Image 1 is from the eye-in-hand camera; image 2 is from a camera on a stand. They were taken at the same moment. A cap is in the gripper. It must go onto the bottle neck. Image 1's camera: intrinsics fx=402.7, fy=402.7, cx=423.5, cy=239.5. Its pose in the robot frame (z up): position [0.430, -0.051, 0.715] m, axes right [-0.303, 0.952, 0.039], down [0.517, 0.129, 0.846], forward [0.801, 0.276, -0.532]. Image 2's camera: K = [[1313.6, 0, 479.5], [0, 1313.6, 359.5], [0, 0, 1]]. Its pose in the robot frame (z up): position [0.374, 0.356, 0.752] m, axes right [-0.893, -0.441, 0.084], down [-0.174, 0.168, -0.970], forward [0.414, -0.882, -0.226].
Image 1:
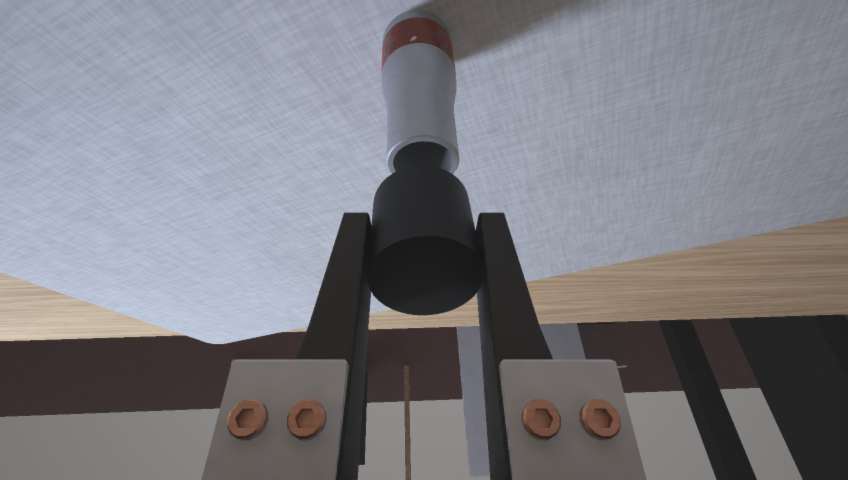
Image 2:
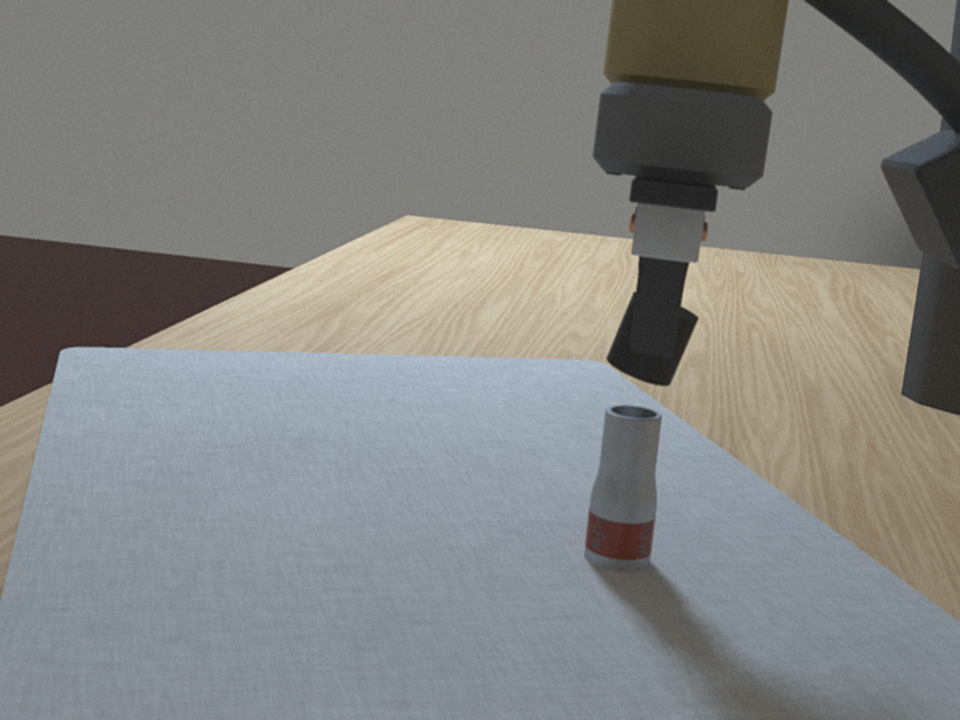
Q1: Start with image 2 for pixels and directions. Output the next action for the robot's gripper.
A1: Swing the cap's back end 16 deg left, pivoting on its leading end. Move the cap 0.9 mm closer to the camera. Then guide it straight on.
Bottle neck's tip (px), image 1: (423, 163)
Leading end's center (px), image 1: (421, 205)
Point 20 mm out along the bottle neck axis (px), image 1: (426, 231)
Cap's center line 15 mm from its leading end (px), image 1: (424, 251)
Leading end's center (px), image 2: (638, 371)
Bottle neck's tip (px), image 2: (633, 411)
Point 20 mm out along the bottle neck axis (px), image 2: (640, 350)
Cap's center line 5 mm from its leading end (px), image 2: (644, 357)
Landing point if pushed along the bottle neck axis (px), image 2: (633, 411)
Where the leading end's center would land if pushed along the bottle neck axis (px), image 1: (419, 163)
